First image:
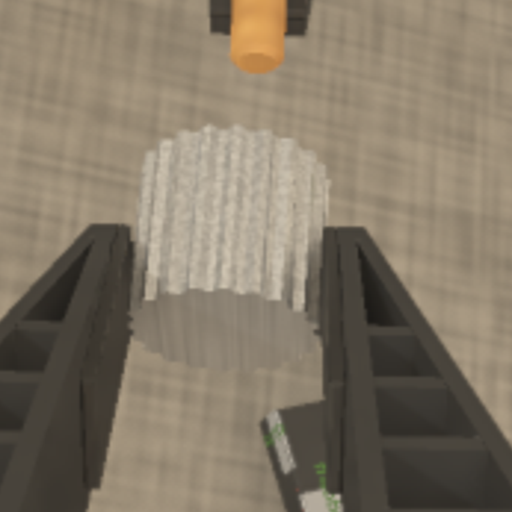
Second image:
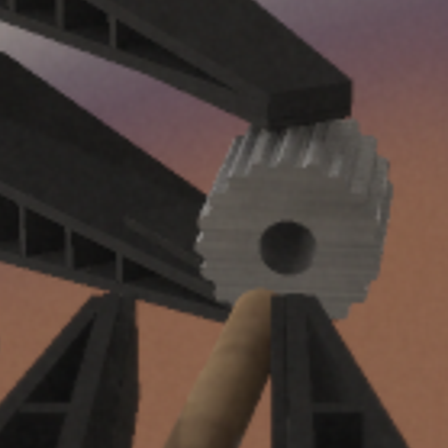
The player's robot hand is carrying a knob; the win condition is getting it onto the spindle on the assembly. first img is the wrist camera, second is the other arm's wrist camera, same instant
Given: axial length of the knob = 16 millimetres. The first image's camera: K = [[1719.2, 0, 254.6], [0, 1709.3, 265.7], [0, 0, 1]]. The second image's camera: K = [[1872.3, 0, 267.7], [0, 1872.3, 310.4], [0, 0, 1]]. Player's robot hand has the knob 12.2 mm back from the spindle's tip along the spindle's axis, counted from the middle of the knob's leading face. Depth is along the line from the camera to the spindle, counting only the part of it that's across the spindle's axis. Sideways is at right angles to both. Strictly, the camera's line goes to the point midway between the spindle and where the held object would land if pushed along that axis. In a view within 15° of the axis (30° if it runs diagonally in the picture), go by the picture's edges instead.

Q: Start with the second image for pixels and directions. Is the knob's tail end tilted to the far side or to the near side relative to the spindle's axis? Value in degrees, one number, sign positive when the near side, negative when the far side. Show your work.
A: Leading end at (288, 248)
10 mm back along its center line: (299, 209)
If it were straight, that would be at (305, 212)
The difference has a component of 0.2 px to the near side
At about 9.49 px/mm, that's 0.2 / 9.49 = 0.0 mm
Its tail end leans asin(0.0 / 10) = 0° that way
Answer: 0

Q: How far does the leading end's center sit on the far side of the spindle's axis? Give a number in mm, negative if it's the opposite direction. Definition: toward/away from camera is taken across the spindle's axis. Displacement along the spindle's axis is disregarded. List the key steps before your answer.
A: The second image: leading end at (288, 248), spindle at (264, 313)
The first image: leading end at (235, 175), spindle at (256, 63)
Let g be the gap along the axis, d the offset away from the second image's camera, and s the offset to the right in the second image
s ≈ -0.5 mm
In the second image it looks 6.5 mm out along the axis: 0.42 g - 0.91 d = 6.5
In the first image it looks 10.5 mm out along the axis: 0.85 g - 0.22 d + 0.47 s = 10.5
Solving: g = 12.2 mm, d = -1.5 mm
Answer: -1.5

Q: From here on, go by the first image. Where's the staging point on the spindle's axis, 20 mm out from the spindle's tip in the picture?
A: (248, 250)

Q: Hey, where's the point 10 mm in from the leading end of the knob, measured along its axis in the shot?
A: (228, 269)

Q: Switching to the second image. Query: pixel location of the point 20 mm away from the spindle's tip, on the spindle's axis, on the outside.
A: (300, 234)

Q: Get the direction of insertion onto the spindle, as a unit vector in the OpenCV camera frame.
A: [-0.18, 0.38, -0.91]

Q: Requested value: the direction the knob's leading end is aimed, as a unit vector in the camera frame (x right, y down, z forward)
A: [-0.13, 0.41, -0.90]

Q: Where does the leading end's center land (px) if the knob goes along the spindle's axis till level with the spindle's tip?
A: (264, 297)

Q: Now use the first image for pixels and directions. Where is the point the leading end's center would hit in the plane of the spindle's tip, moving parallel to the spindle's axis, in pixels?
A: (241, 63)
